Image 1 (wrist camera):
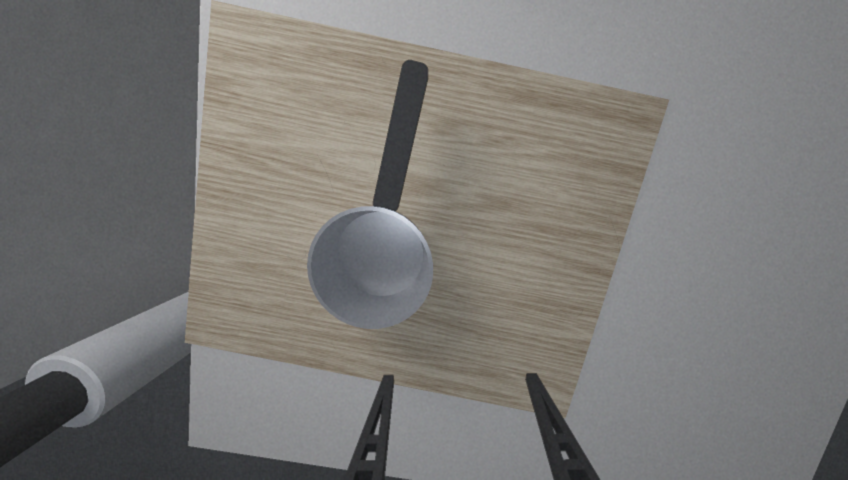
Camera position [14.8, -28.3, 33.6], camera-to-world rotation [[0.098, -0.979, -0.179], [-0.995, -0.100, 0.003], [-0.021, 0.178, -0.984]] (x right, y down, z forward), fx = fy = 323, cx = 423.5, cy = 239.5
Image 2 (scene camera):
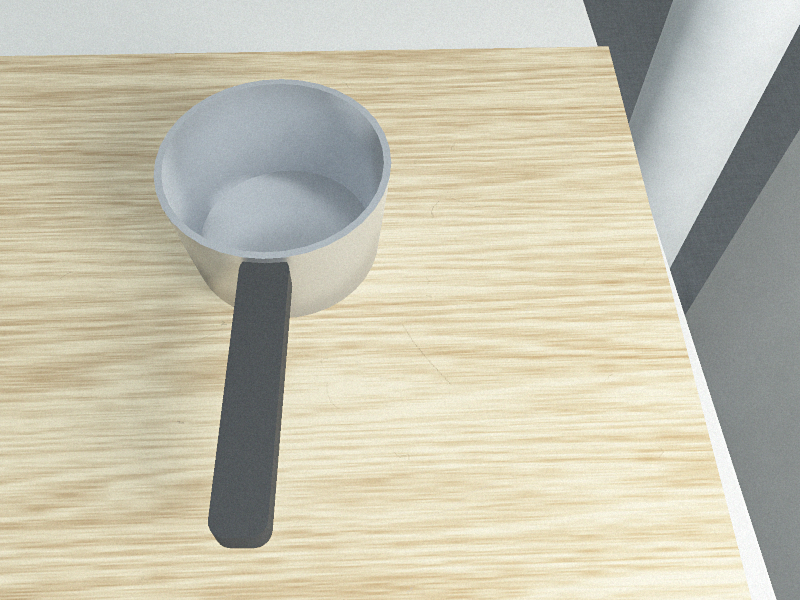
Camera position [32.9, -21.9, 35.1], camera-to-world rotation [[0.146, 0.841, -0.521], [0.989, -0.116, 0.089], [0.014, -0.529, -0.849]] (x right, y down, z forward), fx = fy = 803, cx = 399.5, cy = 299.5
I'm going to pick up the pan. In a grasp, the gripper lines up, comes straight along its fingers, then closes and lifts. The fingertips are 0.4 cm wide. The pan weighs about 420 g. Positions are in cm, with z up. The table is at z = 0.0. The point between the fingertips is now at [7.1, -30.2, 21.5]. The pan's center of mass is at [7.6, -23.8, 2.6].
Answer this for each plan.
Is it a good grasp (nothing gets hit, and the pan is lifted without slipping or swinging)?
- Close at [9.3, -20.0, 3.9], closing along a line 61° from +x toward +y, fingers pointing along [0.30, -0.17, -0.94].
Yes
